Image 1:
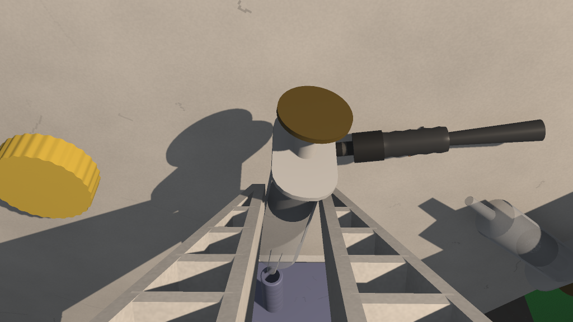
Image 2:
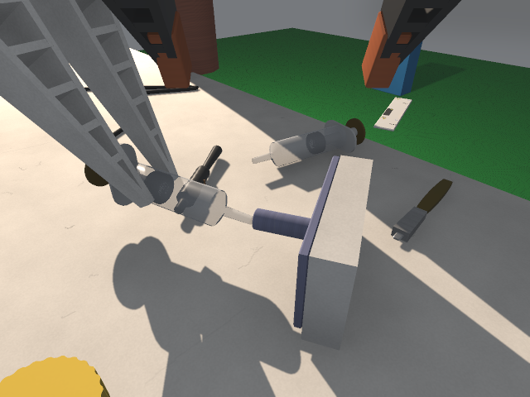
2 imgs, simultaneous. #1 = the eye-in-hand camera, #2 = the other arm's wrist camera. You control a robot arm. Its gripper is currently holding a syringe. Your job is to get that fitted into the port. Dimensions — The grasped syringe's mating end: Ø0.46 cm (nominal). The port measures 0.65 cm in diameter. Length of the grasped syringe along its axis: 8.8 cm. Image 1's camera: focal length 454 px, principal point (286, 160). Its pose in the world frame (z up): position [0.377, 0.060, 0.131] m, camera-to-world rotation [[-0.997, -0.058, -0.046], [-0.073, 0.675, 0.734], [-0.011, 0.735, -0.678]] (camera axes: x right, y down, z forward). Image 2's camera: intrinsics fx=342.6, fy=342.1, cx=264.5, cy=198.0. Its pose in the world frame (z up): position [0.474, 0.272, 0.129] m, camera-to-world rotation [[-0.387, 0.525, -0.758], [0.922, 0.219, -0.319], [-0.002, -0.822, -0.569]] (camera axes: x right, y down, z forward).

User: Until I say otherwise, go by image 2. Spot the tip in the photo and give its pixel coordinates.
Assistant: (251, 220)
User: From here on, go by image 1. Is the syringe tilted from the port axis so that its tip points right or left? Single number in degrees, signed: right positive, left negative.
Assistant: -9
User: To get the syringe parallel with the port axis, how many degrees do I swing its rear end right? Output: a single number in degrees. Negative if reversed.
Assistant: -9
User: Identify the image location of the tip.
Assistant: (271, 270)
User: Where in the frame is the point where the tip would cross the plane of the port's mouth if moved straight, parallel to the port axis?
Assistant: (271, 272)
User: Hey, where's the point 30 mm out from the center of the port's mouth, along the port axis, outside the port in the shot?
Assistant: (269, 233)
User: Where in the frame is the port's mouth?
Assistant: (271, 275)
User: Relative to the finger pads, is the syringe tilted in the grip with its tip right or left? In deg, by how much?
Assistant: 9 deg left
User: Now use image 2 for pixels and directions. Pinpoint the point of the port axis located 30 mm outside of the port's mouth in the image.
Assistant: (190, 205)
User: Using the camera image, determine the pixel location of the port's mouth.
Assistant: (255, 218)
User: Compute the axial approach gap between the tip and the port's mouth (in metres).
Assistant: 0.0016
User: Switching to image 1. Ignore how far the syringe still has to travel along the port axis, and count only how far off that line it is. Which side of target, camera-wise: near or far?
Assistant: Far.
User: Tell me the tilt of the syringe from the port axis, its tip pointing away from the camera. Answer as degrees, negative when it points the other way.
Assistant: +3
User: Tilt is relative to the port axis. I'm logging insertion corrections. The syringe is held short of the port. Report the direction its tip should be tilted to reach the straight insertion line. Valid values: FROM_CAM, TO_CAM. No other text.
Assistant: TO_CAM
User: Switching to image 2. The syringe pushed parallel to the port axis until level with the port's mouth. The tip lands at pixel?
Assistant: (255, 221)
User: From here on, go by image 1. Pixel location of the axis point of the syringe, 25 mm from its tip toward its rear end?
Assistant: (280, 238)
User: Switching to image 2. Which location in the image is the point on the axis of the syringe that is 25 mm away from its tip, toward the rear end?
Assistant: (202, 203)
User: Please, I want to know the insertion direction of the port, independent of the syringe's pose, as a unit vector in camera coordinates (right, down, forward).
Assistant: [0.95, 0.18, -0.26]
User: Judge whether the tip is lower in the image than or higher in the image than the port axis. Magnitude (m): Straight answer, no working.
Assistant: 0.0011 m lower
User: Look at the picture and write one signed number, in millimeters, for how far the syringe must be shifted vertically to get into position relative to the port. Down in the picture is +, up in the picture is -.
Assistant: -1.1 mm
